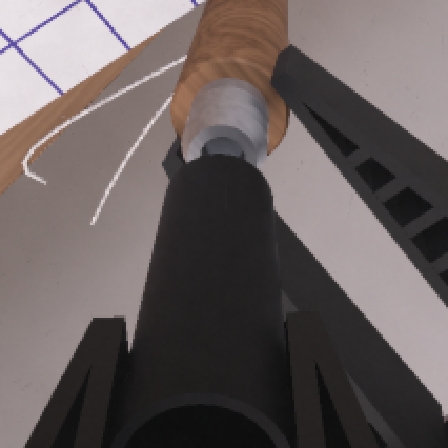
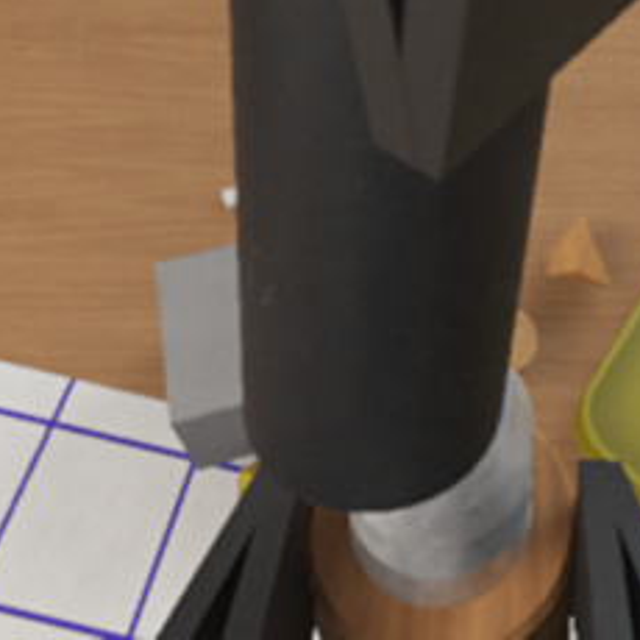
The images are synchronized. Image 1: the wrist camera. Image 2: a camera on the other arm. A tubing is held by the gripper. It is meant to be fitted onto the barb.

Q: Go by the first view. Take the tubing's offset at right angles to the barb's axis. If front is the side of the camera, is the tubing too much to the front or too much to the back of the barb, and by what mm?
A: Too much to the back, 5.2 mm.
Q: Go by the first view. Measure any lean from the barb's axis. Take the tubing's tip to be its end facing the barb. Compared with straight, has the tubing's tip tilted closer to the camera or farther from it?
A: Farther from the camera.
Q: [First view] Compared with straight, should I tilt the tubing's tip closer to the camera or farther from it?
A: Closer to the camera.
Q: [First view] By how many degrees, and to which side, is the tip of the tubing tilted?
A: 3° to the left
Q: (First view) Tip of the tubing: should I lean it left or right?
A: Right.
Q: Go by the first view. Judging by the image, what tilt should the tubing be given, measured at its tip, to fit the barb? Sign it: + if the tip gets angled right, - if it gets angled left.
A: 3°
